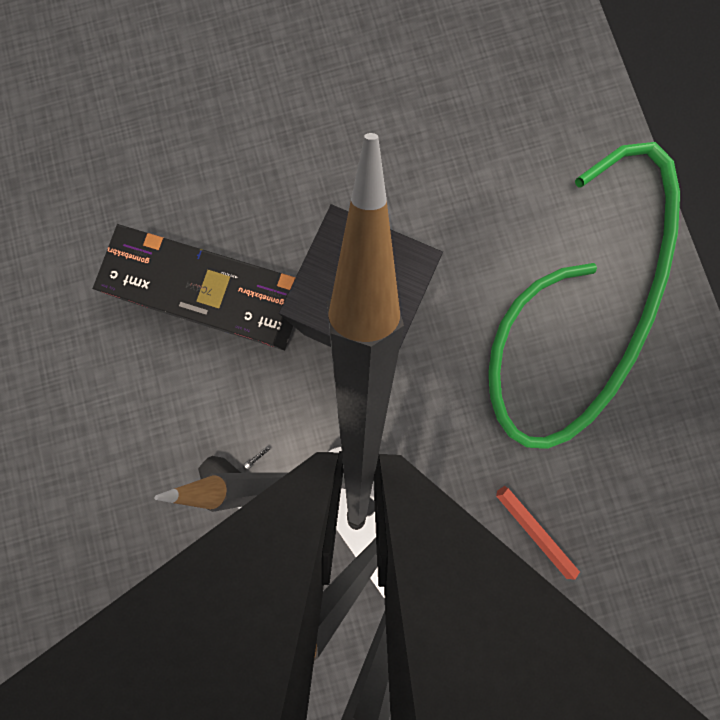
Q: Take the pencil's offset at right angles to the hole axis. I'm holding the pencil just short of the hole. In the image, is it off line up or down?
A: down
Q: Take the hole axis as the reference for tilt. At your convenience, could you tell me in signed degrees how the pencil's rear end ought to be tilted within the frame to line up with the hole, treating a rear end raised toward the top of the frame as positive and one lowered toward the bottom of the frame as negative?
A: -15°
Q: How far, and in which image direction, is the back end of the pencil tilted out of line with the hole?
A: 13° to the right
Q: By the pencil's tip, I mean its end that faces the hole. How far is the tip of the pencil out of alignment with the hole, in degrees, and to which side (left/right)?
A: 13 degrees, left
